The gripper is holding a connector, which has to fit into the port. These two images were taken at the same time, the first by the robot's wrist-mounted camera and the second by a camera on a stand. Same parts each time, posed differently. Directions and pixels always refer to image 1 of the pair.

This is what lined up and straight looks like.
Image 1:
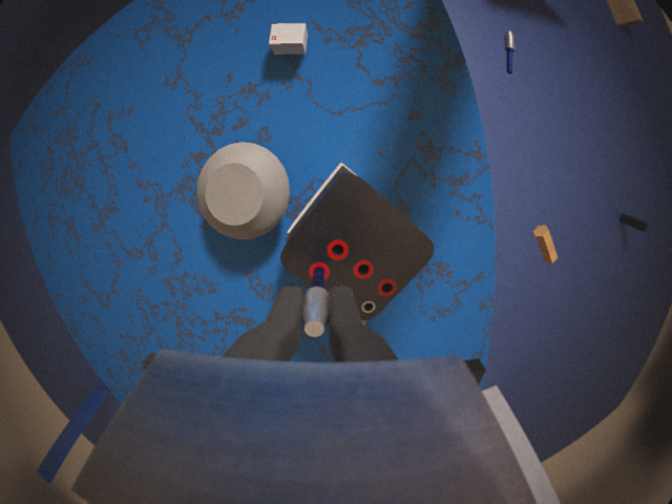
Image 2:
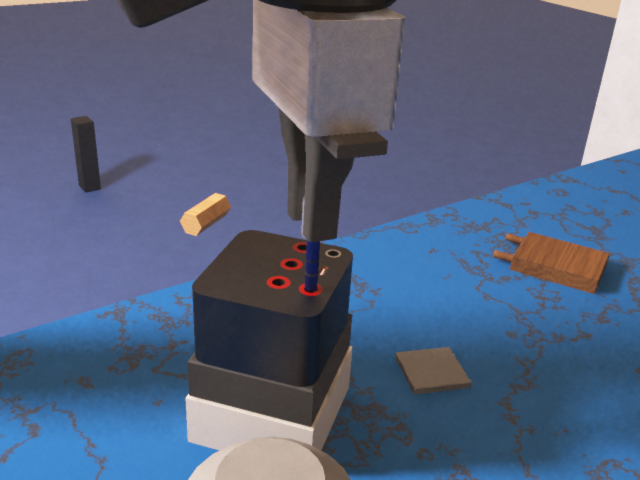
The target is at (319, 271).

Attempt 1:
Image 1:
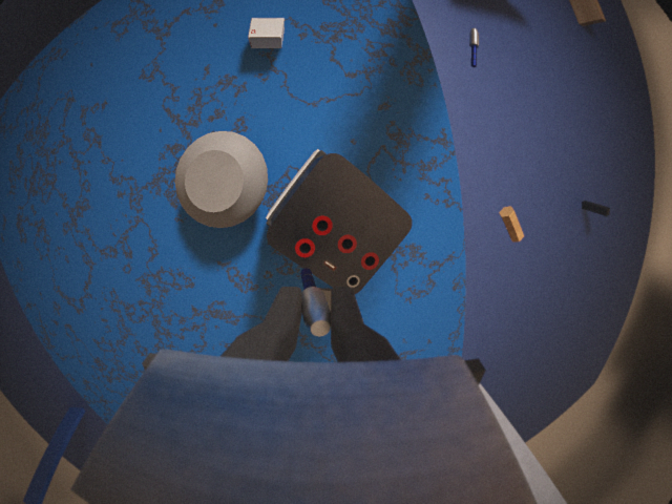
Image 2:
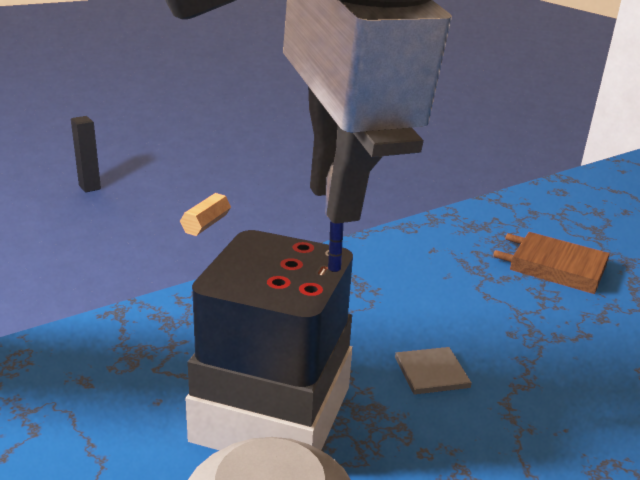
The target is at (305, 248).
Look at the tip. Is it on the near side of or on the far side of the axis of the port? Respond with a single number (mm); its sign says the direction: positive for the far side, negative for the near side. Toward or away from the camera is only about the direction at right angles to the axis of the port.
11
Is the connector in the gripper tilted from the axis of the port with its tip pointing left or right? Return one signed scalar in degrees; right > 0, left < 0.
-2

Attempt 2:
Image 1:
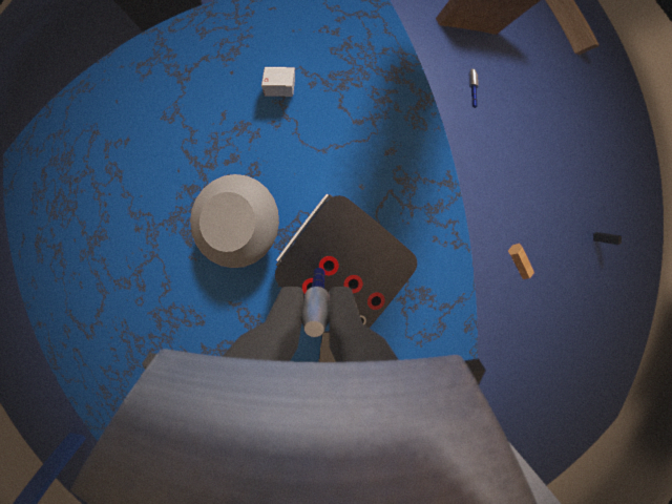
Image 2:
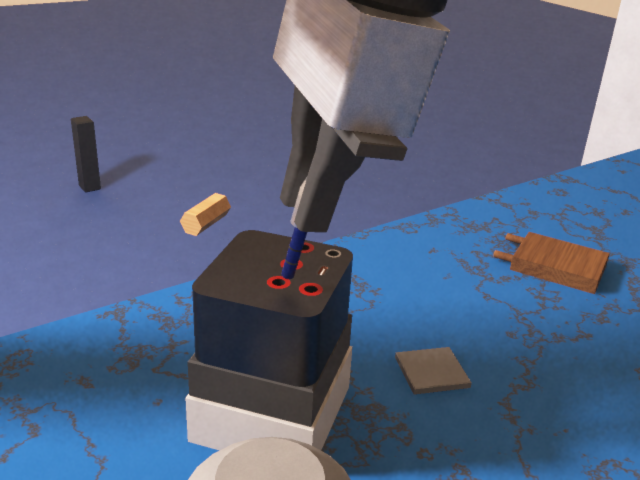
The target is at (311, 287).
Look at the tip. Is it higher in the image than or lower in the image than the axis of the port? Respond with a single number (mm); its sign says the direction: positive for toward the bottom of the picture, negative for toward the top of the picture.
-11
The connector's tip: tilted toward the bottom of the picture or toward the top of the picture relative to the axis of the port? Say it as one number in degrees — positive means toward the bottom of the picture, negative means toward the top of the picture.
-11
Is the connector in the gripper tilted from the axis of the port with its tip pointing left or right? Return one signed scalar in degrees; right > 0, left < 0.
5

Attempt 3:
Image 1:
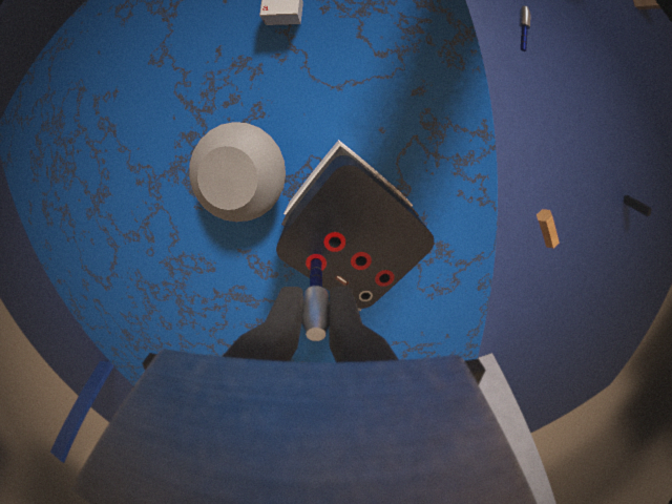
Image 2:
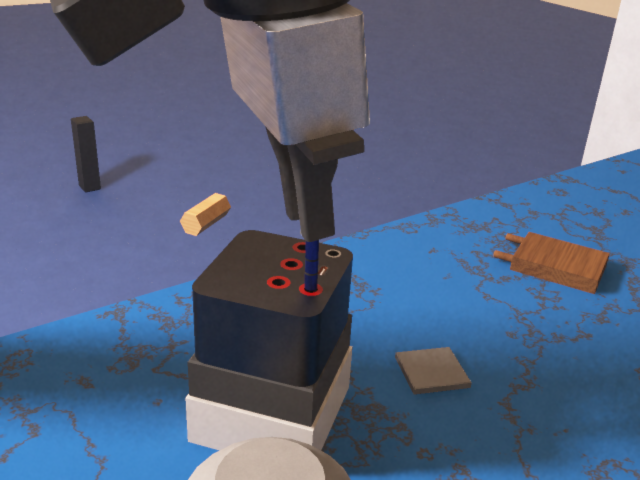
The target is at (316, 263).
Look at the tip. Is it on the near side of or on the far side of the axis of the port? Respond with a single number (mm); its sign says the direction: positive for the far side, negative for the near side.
0
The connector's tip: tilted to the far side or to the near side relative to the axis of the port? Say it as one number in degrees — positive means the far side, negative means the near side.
0
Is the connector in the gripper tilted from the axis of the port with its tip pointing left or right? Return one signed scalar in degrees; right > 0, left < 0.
-2

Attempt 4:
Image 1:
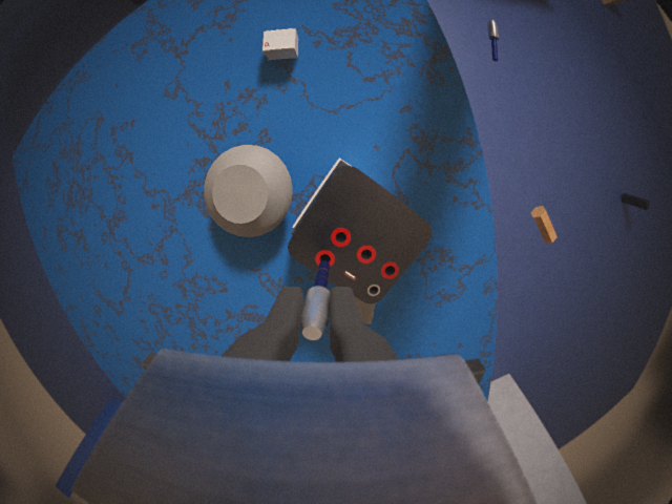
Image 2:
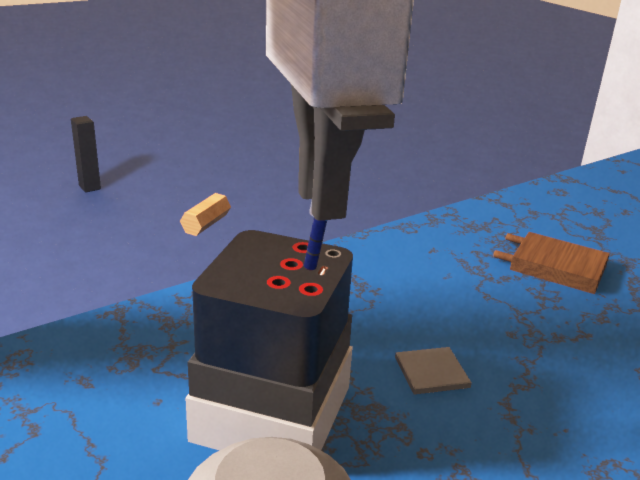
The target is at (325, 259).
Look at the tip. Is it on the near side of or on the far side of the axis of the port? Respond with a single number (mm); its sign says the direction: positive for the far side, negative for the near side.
-1
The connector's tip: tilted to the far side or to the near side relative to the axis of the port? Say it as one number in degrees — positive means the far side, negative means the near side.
-7
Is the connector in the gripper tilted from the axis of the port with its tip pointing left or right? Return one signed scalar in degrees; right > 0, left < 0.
4
